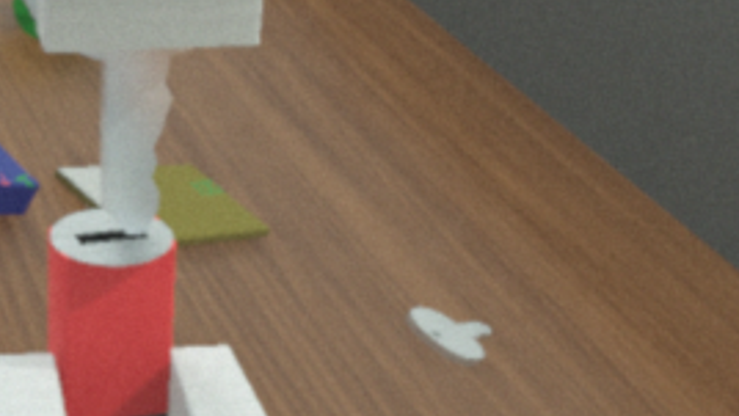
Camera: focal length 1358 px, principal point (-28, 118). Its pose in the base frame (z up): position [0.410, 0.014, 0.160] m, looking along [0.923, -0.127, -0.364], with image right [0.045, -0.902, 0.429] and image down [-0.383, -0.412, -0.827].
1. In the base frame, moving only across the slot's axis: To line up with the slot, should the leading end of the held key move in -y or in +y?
+y
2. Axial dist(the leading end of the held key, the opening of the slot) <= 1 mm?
yes
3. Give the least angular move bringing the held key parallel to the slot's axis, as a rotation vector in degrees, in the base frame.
[1, 0, 0]
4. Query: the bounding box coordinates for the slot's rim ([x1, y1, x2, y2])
[73, 227, 149, 245]
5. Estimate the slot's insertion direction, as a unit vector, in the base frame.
[0.00, -0.45, -0.89]
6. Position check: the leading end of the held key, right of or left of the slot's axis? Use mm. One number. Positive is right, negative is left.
2.5
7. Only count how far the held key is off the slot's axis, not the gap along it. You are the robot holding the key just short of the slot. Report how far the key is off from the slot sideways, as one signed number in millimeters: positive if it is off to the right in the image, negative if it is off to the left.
+2.5 mm
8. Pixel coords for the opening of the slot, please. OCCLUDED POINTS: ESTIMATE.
(111, 236)
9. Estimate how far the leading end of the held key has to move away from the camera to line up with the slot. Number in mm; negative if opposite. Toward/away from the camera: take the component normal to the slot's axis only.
-0.8
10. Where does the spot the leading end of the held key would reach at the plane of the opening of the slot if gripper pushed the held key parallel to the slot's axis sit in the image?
(134, 233)
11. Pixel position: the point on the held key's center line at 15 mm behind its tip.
(137, 101)
